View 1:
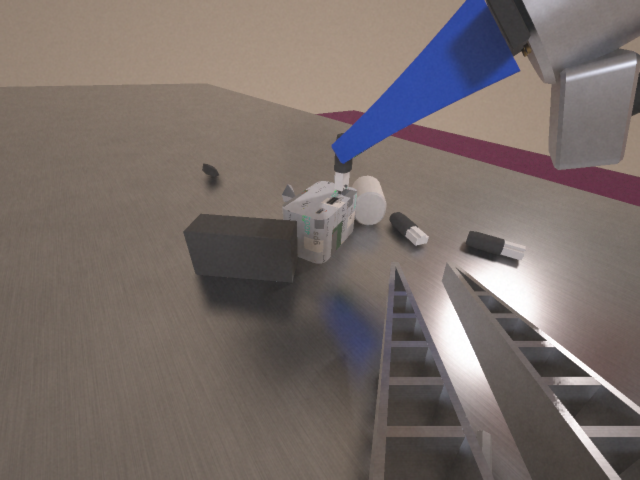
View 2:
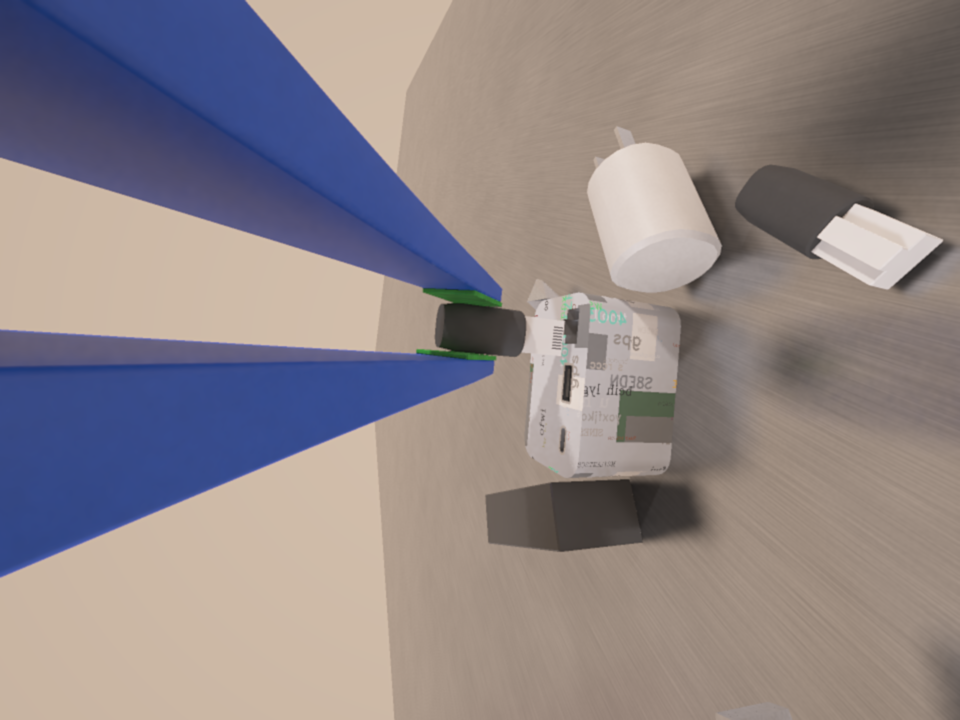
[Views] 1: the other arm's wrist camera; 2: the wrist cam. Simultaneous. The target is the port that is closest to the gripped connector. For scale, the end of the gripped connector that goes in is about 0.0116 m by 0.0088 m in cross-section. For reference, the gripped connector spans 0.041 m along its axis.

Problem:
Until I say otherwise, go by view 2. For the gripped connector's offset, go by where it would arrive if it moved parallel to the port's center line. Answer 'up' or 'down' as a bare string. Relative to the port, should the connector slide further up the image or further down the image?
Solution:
up
